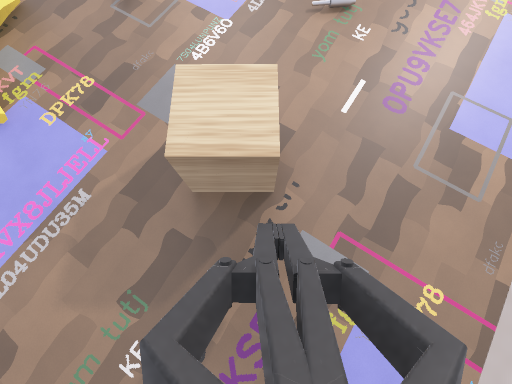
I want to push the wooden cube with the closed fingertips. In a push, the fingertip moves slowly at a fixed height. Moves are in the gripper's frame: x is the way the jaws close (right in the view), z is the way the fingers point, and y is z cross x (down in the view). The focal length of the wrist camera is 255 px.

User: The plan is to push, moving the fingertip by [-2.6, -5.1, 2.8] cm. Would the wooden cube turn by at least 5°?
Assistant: No.

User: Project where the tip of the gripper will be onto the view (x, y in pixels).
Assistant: [234, 145]

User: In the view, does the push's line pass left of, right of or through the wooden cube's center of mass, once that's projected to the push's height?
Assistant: Through it

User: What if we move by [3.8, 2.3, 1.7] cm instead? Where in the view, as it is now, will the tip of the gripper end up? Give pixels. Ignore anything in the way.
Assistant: [330, 257]
